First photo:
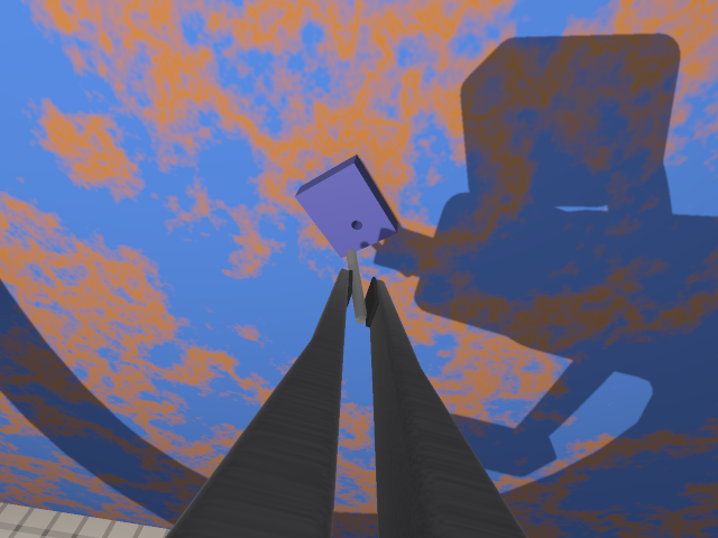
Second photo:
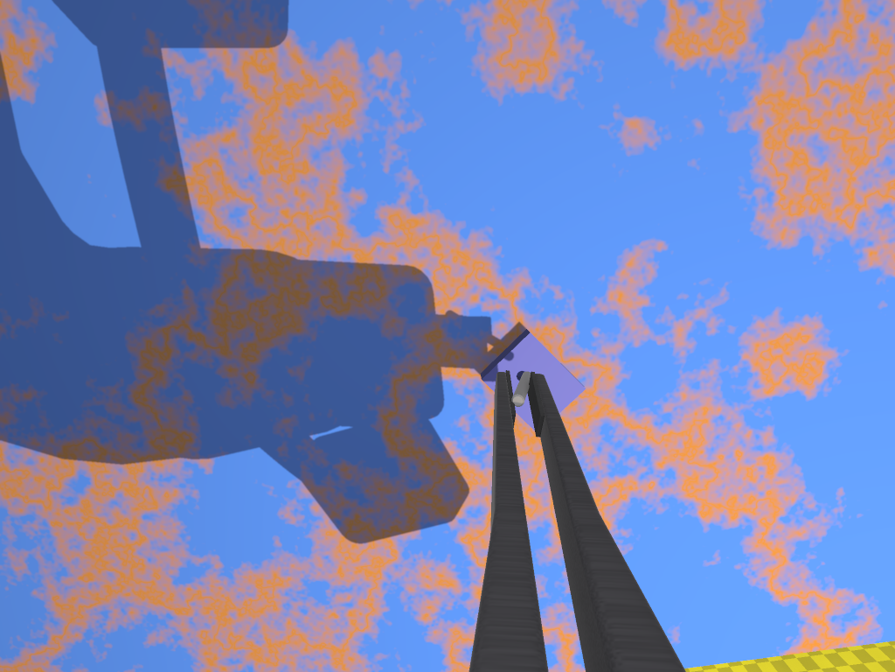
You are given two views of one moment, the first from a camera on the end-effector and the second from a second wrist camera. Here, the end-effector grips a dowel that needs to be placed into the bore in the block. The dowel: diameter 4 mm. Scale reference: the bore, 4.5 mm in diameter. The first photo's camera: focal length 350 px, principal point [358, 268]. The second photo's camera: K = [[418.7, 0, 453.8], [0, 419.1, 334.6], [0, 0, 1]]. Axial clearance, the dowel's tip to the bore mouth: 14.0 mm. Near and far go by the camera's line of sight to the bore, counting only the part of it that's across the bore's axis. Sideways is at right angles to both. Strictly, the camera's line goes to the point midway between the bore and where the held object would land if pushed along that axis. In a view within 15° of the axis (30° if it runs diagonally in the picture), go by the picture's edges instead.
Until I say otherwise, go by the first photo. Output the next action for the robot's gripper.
Swing the dowel's tail end 14° left and 3° towards the camera, pivoting on its tip. Move the dowel 4 mm towards the camera. Then slide it straight in.
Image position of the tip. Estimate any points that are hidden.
[350, 252]
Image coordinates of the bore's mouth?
[356, 225]
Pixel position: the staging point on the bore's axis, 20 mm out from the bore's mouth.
[351, 252]
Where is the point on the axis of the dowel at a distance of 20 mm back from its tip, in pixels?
[356, 288]
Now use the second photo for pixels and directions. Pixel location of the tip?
[527, 376]
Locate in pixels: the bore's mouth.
[522, 376]
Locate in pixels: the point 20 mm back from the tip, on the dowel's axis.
[522, 389]
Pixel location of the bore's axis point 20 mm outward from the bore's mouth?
[529, 390]
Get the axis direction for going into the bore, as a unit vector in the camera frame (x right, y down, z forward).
[0.01, -0.18, 0.98]
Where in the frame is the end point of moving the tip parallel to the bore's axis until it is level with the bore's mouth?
[522, 366]
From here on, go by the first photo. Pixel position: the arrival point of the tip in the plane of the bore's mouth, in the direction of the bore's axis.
[354, 233]
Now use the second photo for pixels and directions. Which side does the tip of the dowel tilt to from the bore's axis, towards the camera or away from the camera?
away
